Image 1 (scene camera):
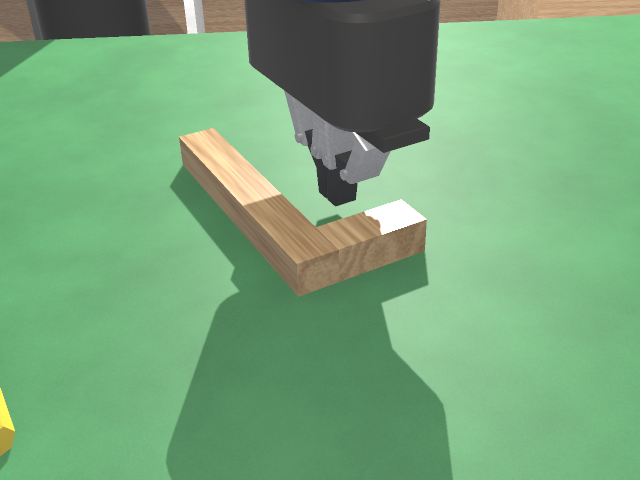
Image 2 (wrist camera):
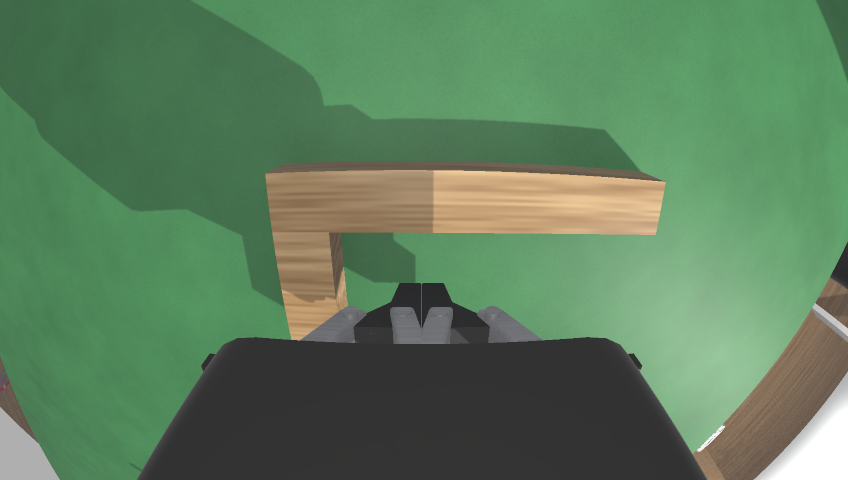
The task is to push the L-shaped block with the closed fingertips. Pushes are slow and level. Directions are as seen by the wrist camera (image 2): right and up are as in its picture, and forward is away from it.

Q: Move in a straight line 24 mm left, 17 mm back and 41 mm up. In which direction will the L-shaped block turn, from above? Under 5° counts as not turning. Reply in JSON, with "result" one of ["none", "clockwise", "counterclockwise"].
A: {"result": "clockwise"}
